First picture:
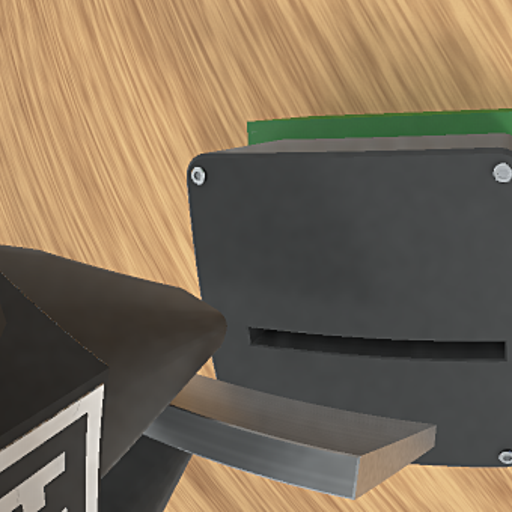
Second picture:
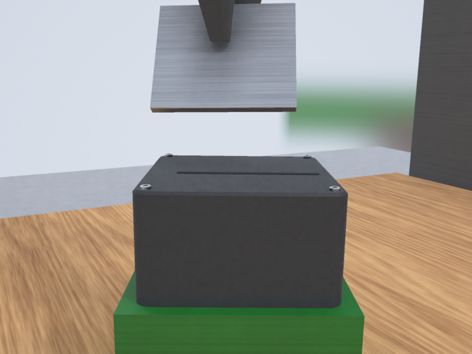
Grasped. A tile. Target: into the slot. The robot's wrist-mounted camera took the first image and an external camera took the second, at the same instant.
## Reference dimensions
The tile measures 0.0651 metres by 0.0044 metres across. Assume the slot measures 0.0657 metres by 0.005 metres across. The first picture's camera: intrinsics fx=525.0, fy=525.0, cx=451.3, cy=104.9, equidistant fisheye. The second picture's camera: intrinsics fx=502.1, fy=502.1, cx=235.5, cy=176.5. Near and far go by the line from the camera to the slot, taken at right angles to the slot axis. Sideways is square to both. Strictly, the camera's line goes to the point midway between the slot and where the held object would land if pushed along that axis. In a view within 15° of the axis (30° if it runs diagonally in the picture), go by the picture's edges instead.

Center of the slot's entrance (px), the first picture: [368, 347]
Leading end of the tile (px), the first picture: [276, 406]
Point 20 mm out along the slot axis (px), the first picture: [343, 388]
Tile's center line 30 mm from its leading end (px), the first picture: [198, 402]
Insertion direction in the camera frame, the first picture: [0.12, -0.01, 0.99]
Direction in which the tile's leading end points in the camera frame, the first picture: [0.10, 0.52, 0.85]
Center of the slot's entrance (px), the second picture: [248, 173]
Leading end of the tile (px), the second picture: [222, 110]
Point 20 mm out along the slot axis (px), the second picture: [249, 129]
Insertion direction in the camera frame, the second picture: [-0.01, 0.98, 0.21]
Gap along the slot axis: 28.8 mm
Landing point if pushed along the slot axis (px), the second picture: [222, 173]
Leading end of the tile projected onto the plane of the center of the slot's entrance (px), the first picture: [323, 347]

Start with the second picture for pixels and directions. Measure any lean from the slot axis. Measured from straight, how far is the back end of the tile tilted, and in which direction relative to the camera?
32°, away from the camera

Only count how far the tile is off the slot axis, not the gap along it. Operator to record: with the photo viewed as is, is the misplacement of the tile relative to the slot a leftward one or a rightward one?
Leftward

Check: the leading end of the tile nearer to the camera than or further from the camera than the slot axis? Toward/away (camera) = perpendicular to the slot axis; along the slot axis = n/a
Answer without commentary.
Nearer

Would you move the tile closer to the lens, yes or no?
No

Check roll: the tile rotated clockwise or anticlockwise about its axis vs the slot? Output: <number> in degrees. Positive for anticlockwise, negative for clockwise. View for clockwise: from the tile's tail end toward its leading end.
-5

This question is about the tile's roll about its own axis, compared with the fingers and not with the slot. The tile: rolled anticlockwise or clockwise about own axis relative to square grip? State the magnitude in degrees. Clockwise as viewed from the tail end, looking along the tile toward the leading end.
Anticlockwise, 23 degrees

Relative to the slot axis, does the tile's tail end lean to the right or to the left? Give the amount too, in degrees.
Right, 1 degree

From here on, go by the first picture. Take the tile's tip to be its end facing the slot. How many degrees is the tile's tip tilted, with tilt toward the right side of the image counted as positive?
17°

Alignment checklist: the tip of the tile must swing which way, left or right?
left
